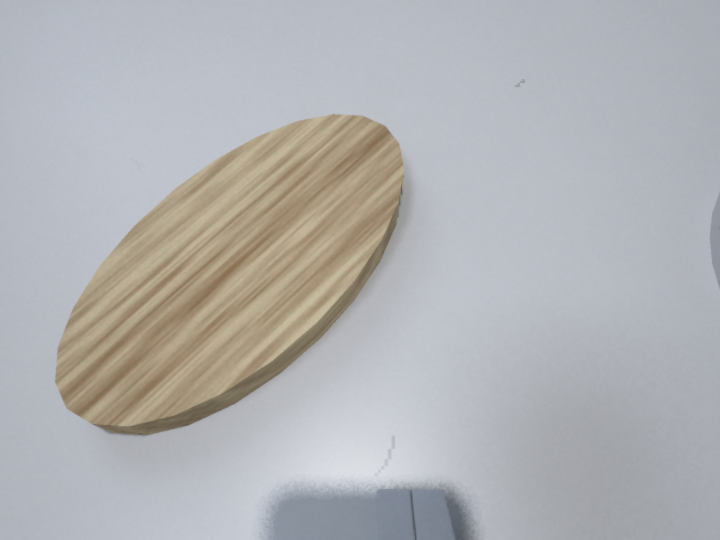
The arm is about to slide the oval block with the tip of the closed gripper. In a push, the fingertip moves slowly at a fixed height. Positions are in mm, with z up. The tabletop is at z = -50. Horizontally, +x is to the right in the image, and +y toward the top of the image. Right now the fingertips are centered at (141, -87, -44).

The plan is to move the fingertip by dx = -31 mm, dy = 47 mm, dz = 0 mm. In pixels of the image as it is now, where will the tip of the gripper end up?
(272, 297)

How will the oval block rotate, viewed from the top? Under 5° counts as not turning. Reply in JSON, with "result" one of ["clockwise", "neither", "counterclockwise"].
{"result": "neither"}

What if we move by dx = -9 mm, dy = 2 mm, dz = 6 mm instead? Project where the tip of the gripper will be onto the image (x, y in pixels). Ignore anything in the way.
(365, 501)
